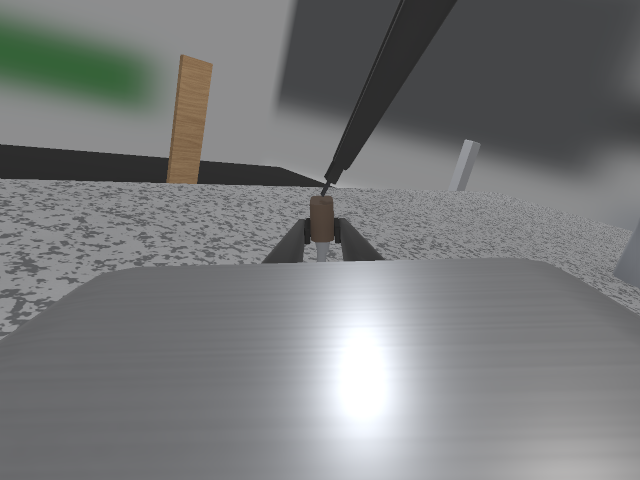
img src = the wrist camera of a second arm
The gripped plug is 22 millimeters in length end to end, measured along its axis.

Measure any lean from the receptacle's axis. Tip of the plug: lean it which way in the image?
Right

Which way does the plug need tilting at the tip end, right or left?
Right

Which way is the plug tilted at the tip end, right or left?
Left
